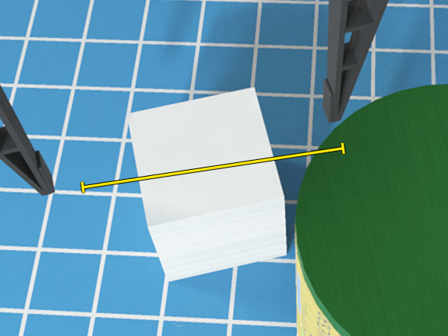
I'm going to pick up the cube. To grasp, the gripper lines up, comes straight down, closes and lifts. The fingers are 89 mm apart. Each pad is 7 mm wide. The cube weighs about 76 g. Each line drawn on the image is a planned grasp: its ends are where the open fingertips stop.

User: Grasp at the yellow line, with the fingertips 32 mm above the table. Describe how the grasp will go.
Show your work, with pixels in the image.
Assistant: Open fingertips: [82, 187] and [343, 148]
Way in: clear.
The fingers overlap it by 11 mm from their tips.
Width at the pads: 43 mm
Once gripped, the pads press on it head-on.
Weight: about 76 g
Center of mass: [209, 187], 1 mm horizontally from the middle of where it's gripped
The pads can hold that.
Answer: It's held firmly, and lifts cleanly.
